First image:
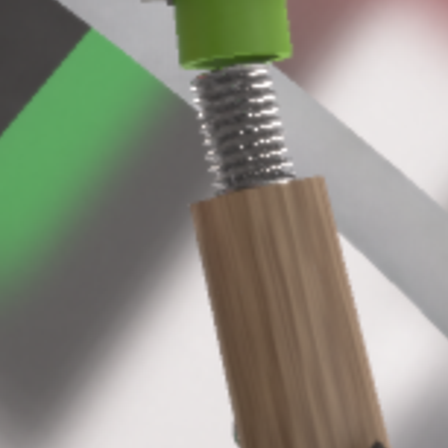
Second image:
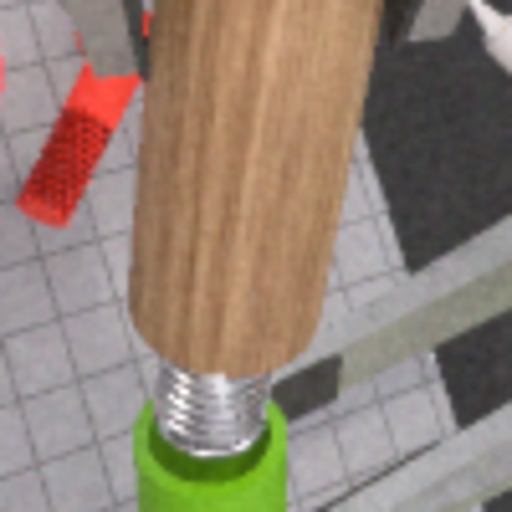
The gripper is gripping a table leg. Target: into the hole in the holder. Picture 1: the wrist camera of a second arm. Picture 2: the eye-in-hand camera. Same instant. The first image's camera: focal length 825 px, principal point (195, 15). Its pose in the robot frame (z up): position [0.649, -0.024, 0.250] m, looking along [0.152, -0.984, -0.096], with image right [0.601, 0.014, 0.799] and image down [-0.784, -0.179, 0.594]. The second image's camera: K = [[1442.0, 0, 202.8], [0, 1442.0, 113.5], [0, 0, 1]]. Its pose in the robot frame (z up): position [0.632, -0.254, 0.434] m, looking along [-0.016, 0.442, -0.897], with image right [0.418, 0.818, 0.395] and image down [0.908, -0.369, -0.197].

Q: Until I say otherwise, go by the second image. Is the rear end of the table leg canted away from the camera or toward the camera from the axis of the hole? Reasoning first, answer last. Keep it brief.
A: If it were straight, the table leg would be seen about 41° from end-on
It's seen about 39° from end-on
Its rear end leans 41 - 39 = 2° toward the camera, so its tip points away from the camera
Final answer: Toward

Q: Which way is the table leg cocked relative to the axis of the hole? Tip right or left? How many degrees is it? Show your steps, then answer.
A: Tip at (208, 415)
50 mm back along its center line: (246, 141)
If it were straight, that would be at (193, 129)
The difference has a component of 52.5 px right
At about 8.49 px/mm, that's 52.5 / 8.49 = 6.2 mm
Its rear end leans asin(6.2 / 50) = 7° that way, so its tip points left
Final answer: Left, 7°

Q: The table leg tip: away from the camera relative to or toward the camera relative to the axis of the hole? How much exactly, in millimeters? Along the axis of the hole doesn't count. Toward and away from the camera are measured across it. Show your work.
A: The second image: tip at (208, 415), hole at (209, 434)
The first image: tip at (229, 72), hole at (235, 61)
Let g be the gap along the axis, d the offset away from the second image's camera, and s the offset to the right in the second image
s ≈ 0.0 mm
In the second image it looks 2.7 mm out along the axis: 0.65 g + 0.76 d = 2.7
In the first image it looks 2.0 mm out along the axis: 0.99 g - 0.07 d - 0.09 s = 2.0
Solving: g = 2.1 mm, d = 1.7 mm
Final answer: Away, 1.7 mm
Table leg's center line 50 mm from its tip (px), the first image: (291, 345)
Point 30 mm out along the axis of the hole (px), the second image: (201, 276)
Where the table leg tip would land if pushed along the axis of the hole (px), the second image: (208, 425)
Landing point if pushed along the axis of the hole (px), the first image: (228, 61)
